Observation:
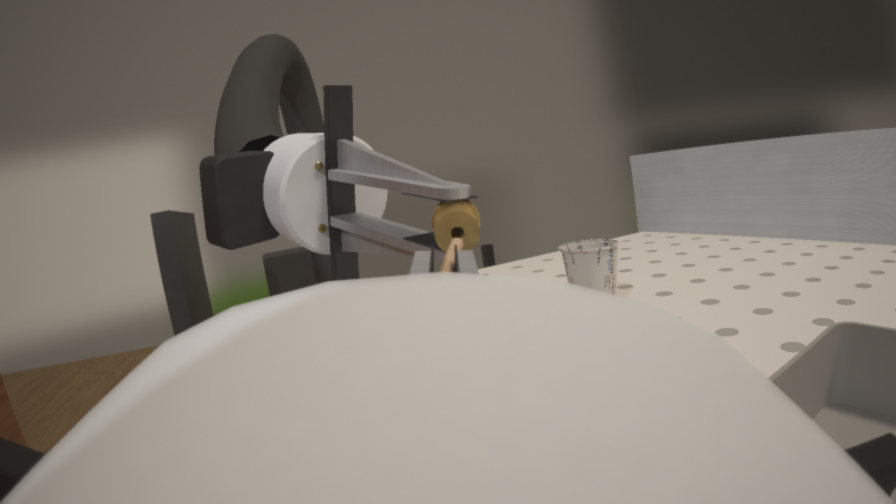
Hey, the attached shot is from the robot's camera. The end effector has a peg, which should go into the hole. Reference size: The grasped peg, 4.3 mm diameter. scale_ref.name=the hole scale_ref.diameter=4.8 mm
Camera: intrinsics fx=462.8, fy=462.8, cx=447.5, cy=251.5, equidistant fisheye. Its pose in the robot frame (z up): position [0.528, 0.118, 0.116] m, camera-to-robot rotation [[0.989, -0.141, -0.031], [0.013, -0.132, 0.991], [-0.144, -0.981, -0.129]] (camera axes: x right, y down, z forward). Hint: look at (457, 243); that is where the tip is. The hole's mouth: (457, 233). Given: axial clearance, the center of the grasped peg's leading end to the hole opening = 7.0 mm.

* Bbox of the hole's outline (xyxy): [450, 227, 464, 240]
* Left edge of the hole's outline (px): (450, 233)
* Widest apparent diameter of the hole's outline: 14 px
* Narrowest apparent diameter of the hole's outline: 13 px
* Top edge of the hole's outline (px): (457, 226)
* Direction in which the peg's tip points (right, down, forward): [0.12, -0.29, 0.95]
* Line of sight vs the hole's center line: 14°
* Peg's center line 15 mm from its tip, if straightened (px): (458, 256)
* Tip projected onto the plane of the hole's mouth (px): (456, 238)
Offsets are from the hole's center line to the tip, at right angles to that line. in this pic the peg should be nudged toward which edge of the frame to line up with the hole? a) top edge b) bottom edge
a
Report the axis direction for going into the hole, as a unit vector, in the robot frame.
[0.00, 0.99, 0.15]
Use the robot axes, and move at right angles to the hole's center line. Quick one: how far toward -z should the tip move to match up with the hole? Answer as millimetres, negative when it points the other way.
-1.6
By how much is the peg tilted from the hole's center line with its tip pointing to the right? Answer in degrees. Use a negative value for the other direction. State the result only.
7
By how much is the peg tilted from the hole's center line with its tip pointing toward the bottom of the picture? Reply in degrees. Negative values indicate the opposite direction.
-1
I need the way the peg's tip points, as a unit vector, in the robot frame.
[0.12, 0.98, 0.14]
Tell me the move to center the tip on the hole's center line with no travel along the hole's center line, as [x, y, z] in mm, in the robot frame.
[0.5, -0.2, 1.6]
